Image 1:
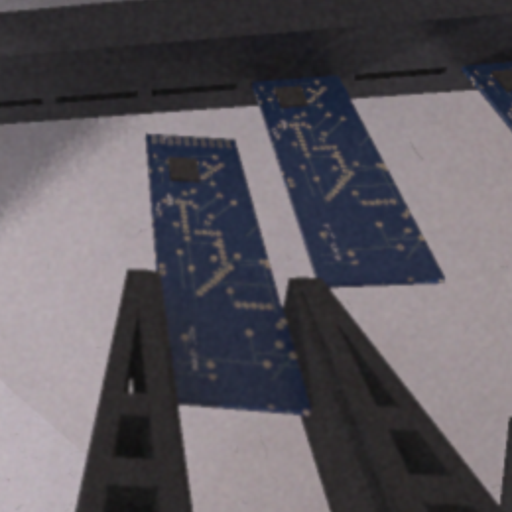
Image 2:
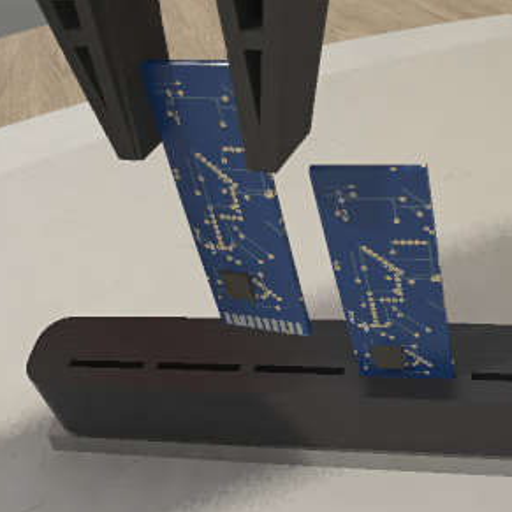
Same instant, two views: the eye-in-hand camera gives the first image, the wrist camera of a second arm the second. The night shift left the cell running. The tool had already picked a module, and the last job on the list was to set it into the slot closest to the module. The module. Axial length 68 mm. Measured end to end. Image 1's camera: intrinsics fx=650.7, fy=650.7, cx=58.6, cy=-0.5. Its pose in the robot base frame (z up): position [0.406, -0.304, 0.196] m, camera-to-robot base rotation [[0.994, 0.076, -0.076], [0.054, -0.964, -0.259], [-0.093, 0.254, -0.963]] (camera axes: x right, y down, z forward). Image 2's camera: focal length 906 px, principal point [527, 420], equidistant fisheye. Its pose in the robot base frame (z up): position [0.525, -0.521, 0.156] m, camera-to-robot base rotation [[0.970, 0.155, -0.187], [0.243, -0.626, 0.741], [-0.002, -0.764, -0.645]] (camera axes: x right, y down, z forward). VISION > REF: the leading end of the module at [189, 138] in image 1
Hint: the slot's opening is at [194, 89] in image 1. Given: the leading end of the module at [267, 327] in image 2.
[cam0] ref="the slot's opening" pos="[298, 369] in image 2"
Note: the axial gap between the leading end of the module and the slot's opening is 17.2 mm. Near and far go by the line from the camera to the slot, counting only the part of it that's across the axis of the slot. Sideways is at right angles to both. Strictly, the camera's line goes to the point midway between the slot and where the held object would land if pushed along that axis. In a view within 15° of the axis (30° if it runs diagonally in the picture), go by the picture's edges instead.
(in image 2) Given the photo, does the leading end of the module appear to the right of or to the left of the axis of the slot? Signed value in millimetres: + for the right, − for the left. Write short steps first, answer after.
Tip at [267, 327], slot at [298, 369]
Gap along the axis ≈ 17.2 mm
Pushed straight in, it lands at [284, 375]
Its miss has a component of 15.1 px to the left
Scale that way ≈ 4.18 px/mm
Offset = 15.1 / 4.18 = 3.6 mm
So: -3.6
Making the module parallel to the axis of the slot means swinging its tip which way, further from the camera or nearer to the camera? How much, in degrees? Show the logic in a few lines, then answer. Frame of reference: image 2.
Tip at [267, 327]
50 mm back along its center line: [211, 141]
If it were straight, that would be at [206, 152]
The difference has a component of 8.9 px further from the camera
At about 2.94 px/mm, that's 8.9 / 2.94 = 3.0 mm
Its tail end leans asin(3.0 / 50) = 3° that way, so its tip points nearer to the camera
So: Further, 3 degrees
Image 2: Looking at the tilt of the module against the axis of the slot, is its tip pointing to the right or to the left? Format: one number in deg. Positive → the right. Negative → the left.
-2
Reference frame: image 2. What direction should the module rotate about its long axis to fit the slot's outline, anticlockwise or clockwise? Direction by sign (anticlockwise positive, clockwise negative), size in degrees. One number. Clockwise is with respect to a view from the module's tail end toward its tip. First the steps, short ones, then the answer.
Across its tip, its midline runs from [224, 321] to [311, 334]
Matched to the slot, that would run from [221, 327] to [313, 328]
So it's rolled about 9° clockwise
So: +9
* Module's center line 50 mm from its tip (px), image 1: [220, 310]
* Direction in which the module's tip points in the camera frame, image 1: [0.07, -0.43, 0.90]
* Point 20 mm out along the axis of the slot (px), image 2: [279, 314]
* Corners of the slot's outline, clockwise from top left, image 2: [255, 364], [345, 367], [343, 375], [253, 372]
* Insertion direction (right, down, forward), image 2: [0.02, 0.57, 0.82]
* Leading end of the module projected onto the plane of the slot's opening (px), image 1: [182, 95]
